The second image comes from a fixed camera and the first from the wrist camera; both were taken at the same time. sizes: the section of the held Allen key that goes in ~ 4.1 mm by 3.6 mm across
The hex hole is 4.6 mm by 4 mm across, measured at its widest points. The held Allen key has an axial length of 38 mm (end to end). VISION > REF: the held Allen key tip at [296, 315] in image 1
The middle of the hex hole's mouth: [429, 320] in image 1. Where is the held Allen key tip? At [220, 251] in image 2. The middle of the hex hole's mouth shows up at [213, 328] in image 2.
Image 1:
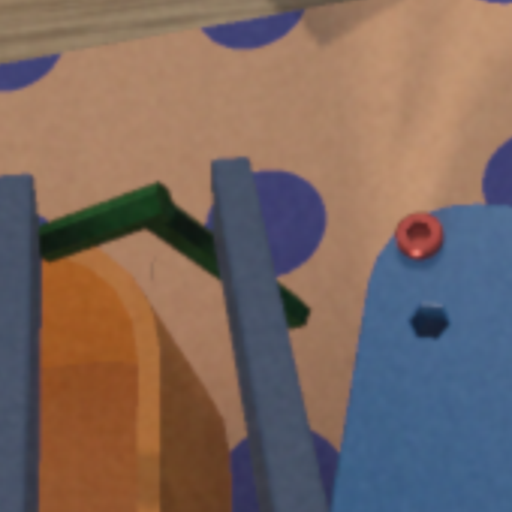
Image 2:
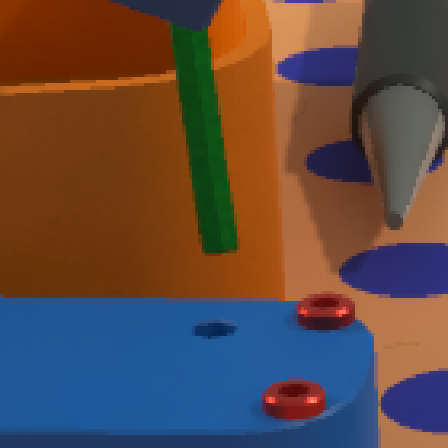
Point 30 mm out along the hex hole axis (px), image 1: [398, 198]
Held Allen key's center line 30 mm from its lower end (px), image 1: [175, 227]
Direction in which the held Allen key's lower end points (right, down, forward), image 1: [0.49, 0.34, 0.80]
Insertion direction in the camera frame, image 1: [0.27, 0.45, 0.85]
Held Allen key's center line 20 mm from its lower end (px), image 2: [191, 53]
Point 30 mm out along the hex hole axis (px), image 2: [195, 30]
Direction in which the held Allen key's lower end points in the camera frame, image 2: [0.12, 0.98, 0.17]
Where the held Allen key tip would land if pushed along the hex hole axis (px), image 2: [221, 270]
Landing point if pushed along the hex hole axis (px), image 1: [299, 322]
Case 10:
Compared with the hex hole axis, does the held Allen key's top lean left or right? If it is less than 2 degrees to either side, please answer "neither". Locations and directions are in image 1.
Left
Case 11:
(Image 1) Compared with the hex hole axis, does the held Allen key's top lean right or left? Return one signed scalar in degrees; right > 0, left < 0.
-15
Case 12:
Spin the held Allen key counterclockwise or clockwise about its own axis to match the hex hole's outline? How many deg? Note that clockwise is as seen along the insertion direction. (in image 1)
Clockwise, 18 degrees
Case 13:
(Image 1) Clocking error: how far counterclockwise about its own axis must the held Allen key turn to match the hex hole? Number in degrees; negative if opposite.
-18
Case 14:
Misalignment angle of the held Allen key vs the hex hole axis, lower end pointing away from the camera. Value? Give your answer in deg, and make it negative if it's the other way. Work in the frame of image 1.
1
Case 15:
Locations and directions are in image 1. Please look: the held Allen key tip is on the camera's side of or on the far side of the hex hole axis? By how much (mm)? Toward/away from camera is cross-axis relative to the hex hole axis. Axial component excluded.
Far side, 5 mm
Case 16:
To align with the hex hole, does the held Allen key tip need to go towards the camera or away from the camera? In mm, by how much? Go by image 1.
Towards, 5 mm
